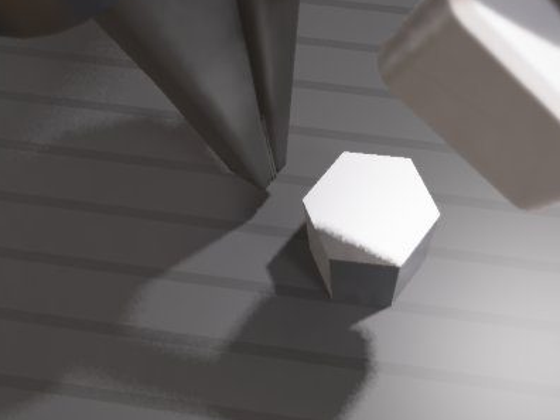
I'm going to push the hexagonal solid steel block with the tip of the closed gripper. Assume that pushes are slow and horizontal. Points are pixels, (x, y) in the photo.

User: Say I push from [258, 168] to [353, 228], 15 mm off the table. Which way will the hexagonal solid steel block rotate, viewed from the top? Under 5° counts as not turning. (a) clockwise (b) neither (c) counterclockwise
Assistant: b

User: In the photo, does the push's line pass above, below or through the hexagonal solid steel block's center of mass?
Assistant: Through it

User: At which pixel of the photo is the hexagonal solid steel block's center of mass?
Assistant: [368, 233]
